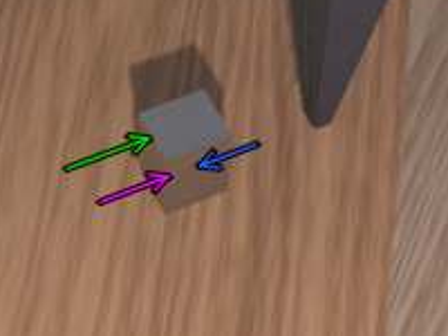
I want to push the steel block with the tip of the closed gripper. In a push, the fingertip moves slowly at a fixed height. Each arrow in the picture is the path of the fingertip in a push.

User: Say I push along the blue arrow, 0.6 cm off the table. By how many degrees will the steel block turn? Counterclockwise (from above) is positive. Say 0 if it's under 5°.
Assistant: 0

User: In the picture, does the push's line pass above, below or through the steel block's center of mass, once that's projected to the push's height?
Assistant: Through it

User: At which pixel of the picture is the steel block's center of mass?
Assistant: (184, 152)

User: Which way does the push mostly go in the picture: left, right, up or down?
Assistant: left

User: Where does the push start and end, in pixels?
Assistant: From (257, 144) to (200, 165)
